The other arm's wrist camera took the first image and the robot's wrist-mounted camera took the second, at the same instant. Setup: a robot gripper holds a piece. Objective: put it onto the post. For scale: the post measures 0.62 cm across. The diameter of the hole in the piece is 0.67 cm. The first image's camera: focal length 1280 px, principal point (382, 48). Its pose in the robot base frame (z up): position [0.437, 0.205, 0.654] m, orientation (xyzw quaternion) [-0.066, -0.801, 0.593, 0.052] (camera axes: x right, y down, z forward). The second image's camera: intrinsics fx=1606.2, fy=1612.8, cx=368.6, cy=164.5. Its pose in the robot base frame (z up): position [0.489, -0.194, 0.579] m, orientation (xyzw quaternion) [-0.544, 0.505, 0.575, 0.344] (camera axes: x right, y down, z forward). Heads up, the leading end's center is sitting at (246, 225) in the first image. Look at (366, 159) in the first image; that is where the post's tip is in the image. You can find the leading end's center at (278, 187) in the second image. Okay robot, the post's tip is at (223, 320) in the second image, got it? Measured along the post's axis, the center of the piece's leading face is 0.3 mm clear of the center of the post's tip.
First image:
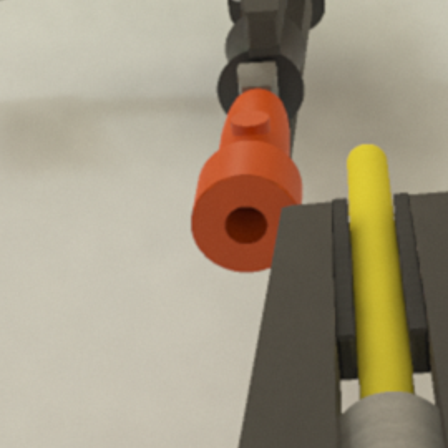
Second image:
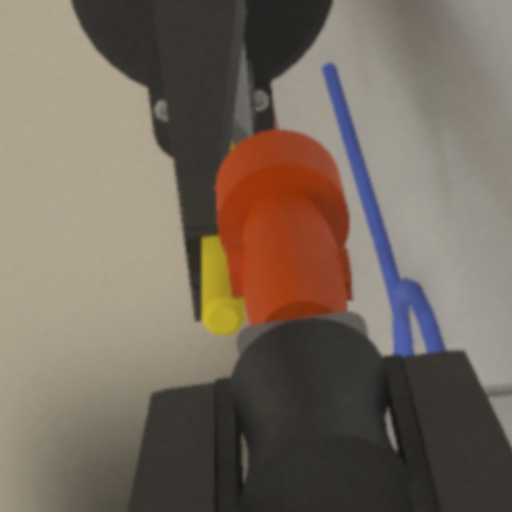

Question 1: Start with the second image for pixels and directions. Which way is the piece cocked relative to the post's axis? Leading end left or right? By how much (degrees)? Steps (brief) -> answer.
Leading end at (278, 187)
50 mm back along its center line: (305, 365)
If it were straight, that would be at (299, 365)
The difference has a component of 6.4 px right
At about 9.08 px/mm, that's 6.4 / 9.08 = 0.7 mm
Its rear end leans asin(0.7 / 50) = 1° that way, so its leading end points left
So: Left, 1°
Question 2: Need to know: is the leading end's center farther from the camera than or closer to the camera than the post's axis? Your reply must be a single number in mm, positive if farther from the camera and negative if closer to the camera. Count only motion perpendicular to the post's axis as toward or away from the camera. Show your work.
The second image: leading end at (278, 187), post at (223, 320)
The first image: leading end at (246, 225), post at (366, 159)
Let g be the gap along the axis, d the offset away from the second image's camera, and s the offset to the right in the second image
s ≈ 9.0 mm
In the second image it looks -17.9 mm out along the axis: 0.46 g + 0.89 d - 0.04 s = -17.9
In the first image it looks -19.7 mm across the axis (right is positive): 1.0 d + 0.04 s = -19.7
Solving: g = 0.7 mm, d = -20.1 mm
So: -20.1
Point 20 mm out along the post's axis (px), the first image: (362, 106)
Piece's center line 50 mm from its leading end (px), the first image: (259, 100)
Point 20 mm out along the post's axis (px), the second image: (225, 390)
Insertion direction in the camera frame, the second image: [-0.10, -0.38, 0.92]
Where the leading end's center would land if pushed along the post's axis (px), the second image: (278, 186)
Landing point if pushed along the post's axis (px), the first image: (246, 226)
